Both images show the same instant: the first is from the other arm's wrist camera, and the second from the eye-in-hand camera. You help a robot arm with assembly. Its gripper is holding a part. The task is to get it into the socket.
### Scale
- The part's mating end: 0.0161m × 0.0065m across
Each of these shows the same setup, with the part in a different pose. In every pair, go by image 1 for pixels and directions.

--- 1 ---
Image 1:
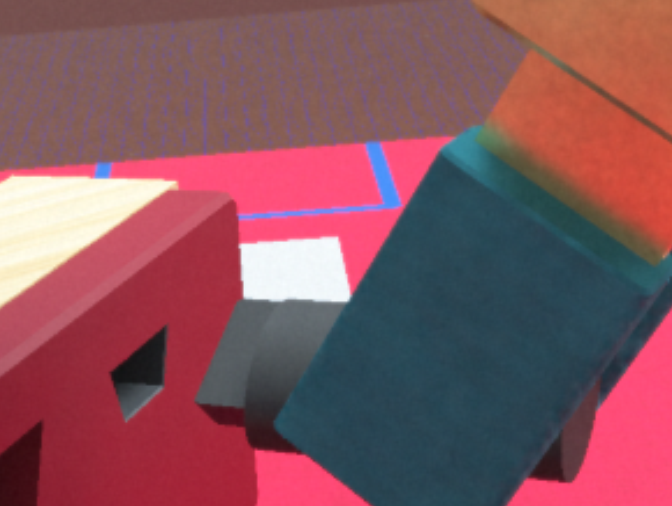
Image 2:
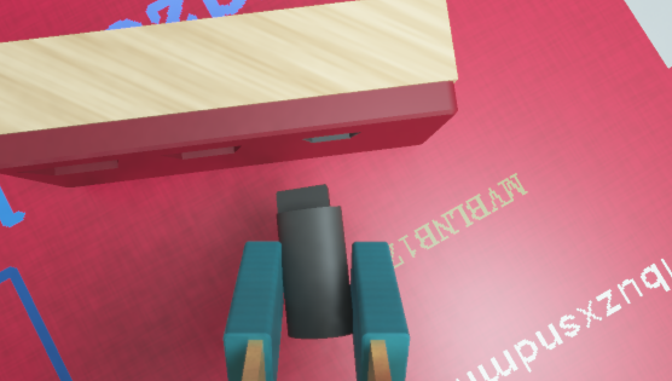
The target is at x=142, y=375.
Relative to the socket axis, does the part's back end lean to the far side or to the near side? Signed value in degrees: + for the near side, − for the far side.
0.8

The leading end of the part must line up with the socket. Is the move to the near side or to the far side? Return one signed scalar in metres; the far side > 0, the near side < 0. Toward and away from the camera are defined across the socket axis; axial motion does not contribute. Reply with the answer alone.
0.0107

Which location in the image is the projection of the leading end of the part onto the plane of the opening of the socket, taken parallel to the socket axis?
x=106, y=359

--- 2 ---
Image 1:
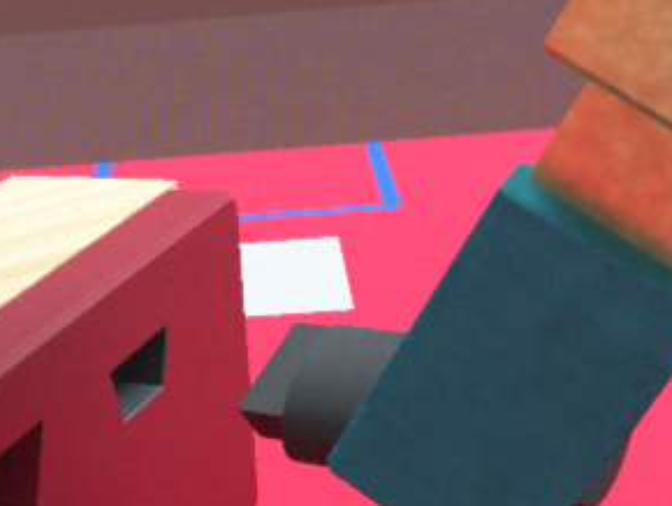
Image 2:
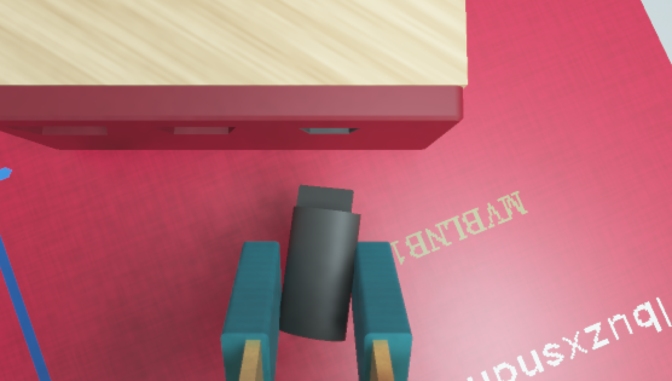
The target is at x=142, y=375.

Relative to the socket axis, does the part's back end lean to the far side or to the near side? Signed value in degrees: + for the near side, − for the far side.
6.9

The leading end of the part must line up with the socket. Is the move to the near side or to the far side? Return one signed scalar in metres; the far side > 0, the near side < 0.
0.0001

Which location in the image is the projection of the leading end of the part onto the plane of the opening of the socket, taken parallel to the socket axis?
x=142, y=375

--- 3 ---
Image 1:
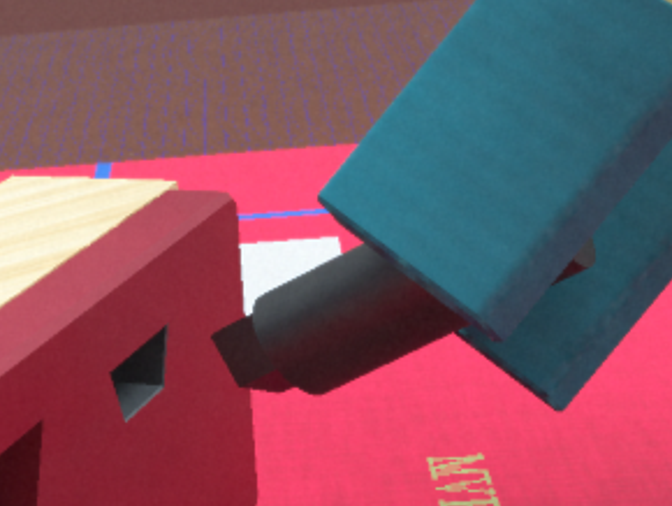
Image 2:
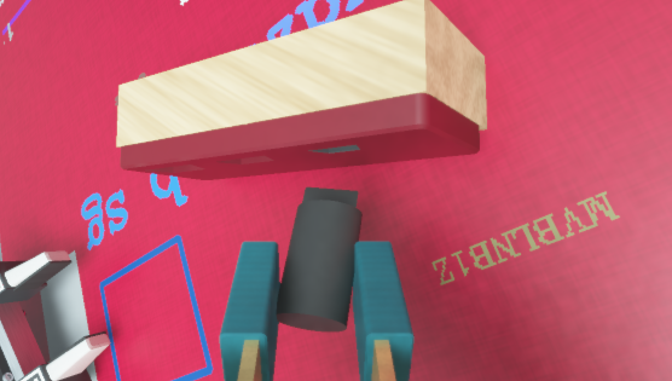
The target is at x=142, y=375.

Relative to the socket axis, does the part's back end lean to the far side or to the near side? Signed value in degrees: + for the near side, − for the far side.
4.4

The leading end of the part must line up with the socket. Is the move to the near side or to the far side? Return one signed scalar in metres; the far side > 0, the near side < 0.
0.0013

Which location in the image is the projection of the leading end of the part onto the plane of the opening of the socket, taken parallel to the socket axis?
x=139, y=358

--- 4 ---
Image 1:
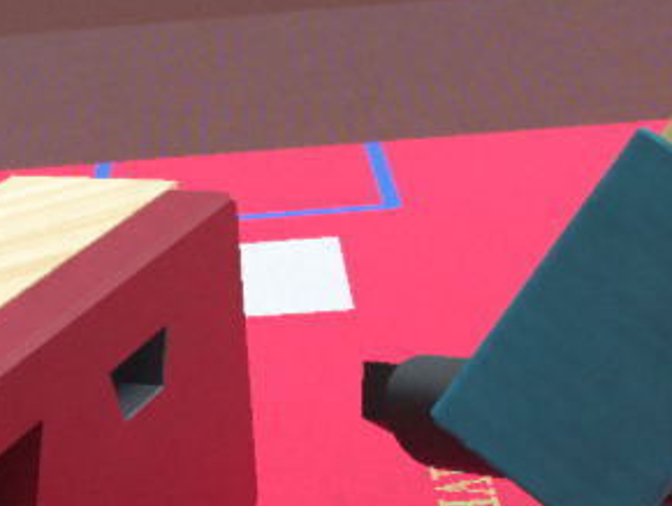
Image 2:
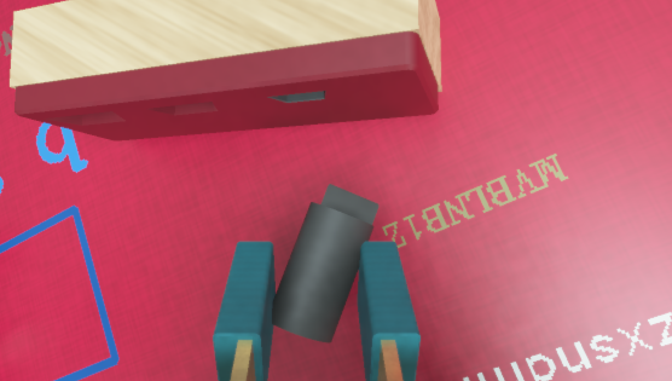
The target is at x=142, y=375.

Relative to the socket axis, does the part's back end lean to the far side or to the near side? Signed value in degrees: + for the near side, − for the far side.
20.8

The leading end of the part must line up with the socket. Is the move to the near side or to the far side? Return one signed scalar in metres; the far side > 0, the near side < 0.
-0.0141

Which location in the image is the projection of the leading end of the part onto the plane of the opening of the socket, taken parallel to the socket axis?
x=186, y=389
